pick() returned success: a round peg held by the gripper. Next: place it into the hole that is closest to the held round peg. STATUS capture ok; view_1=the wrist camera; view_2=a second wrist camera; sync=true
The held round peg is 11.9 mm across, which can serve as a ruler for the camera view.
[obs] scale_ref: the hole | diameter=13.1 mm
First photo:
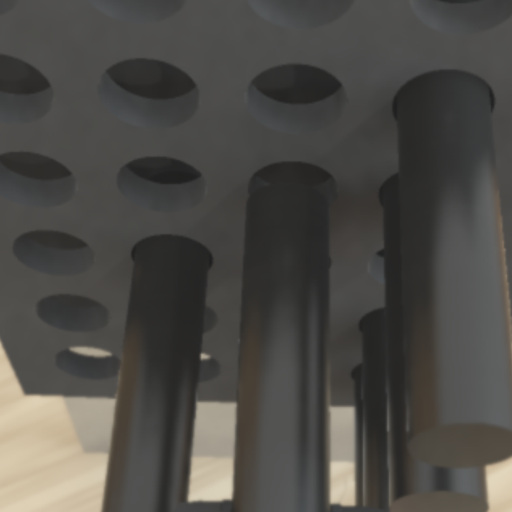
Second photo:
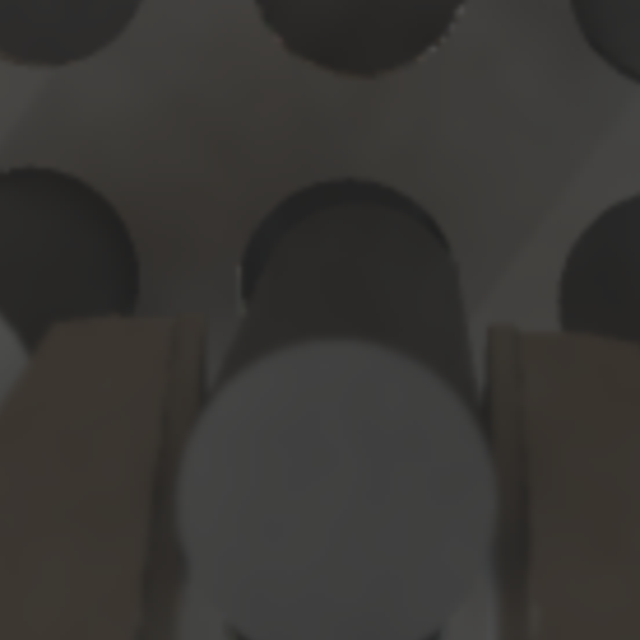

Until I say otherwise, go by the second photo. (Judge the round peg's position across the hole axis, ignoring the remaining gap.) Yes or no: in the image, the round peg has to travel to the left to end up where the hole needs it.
Yes
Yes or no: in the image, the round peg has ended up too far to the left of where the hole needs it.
No
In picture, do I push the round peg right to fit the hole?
No
